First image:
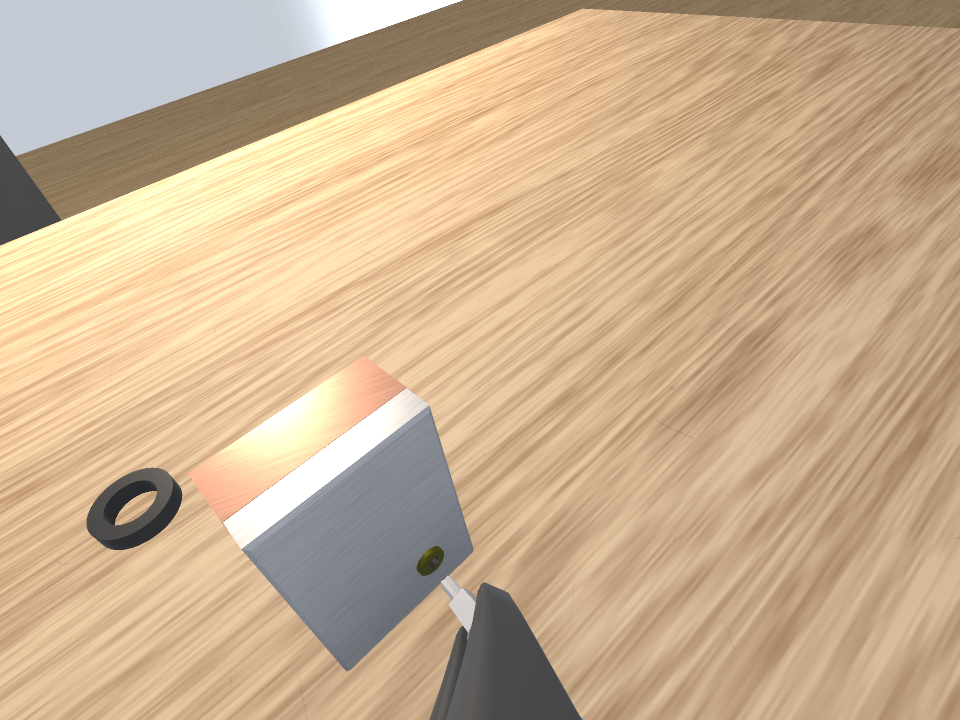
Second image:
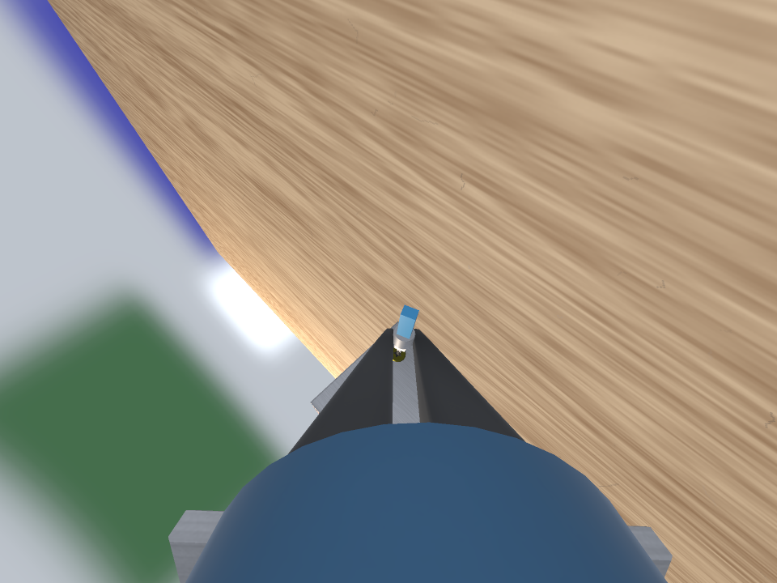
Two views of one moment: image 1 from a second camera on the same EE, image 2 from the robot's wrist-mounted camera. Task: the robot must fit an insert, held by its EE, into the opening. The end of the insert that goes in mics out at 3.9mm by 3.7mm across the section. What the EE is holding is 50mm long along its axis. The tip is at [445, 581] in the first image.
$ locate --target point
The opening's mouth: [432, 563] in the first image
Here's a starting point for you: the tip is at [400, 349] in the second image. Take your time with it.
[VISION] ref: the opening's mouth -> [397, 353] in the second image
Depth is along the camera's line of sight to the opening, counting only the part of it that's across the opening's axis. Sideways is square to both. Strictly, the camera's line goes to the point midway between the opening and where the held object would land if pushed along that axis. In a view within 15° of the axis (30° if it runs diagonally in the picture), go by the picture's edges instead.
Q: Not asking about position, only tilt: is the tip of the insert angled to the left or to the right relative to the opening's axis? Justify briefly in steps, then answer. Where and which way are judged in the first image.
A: Tip at [445, 581]
10 mm back along its center line: [467, 607]
If it were straight, that would be at [470, 606]
The difference has a component of 3.0 px to the left
At about 4.08 px/mm, that's 3.0 / 4.08 = 0.7 mm
Its tail end leans asin(0.7 / 10) = 4° that way, so its tip points to the right
Answer: Right
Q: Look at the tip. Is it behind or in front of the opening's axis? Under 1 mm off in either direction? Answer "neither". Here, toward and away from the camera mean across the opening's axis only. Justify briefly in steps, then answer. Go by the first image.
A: The first image: tip at [445, 581], opening at [432, 563]
The second image: tip at [400, 349], opening at [397, 353]
Let g be the gap along the axis, d the offset away from the first image's camera, and s the offset to the right in the first image
s ≈ -0.9 mm
In the first image it looks 5.7 mm out along the axis: 0.88 g + 0.48 d = 5.7
In the second image it looks 2.3 mm out along the axis: 0.37 g + 0.83 d + 0.41 s = 2.3
Solving: g = 6.2 mm, d = 0.4 mm
Answer: neither
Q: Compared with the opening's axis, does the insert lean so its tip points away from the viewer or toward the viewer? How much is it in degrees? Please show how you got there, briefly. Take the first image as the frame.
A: If it were straight, the insert would be seen about 64° from end-on
It's seen about 60° from end-on
Its tail end leans 64 - 60 = 4° toward the viewer, so its tip points away from the viewer
Answer: Away, 4°
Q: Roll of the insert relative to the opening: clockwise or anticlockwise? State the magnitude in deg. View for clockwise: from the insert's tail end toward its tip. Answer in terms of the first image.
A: Unclear from this view: probably between 0° and 31° anticlockwise. I'd look again from closer, or from another side.
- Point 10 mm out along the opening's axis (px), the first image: [456, 587]
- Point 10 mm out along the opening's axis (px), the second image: [398, 346]
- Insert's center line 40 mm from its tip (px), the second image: [407, 321]
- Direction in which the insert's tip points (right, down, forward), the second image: [-0.04, 0.46, 0.89]
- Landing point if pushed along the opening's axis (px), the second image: [399, 353]
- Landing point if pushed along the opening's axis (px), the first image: [431, 566]
